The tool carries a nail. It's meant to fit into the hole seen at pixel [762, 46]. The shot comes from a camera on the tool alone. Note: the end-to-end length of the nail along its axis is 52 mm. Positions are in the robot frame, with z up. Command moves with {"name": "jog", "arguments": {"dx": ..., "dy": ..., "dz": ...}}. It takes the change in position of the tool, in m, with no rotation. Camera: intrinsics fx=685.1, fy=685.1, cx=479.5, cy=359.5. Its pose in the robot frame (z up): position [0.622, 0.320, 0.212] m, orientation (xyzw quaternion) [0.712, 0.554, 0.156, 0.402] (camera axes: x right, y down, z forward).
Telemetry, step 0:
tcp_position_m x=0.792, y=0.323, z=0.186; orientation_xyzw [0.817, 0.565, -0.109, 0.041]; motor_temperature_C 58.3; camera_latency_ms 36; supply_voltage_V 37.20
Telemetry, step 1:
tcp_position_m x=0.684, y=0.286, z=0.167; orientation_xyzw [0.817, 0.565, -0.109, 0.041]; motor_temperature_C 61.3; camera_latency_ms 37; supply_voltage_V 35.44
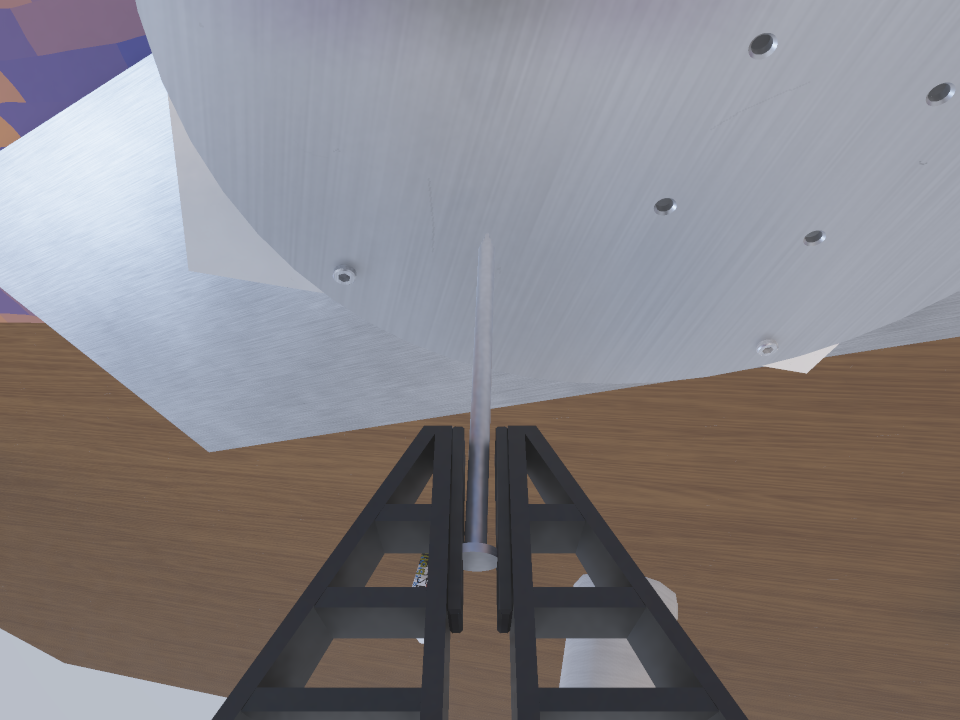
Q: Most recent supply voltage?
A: 35.44 V
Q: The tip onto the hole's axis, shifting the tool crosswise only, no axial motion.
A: {"name": "jog", "arguments": {"dx": -0.006, "dy": 0.043, "dz": -0.008}}
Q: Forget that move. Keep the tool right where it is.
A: {"name": "jog", "arguments": {"dx": 0.000, "dy": 0.000, "dz": 0.000}}
